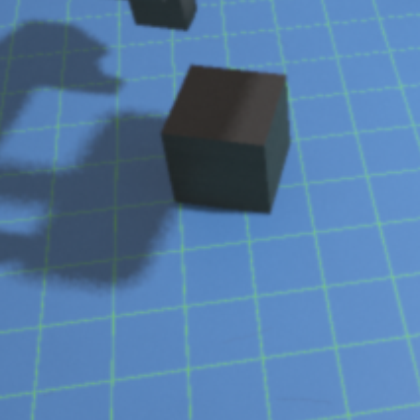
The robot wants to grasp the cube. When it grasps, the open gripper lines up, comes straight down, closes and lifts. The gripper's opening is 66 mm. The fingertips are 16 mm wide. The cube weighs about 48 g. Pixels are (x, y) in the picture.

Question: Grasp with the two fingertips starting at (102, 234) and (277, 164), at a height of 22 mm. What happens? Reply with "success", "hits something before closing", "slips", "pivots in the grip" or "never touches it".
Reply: hits something before closing
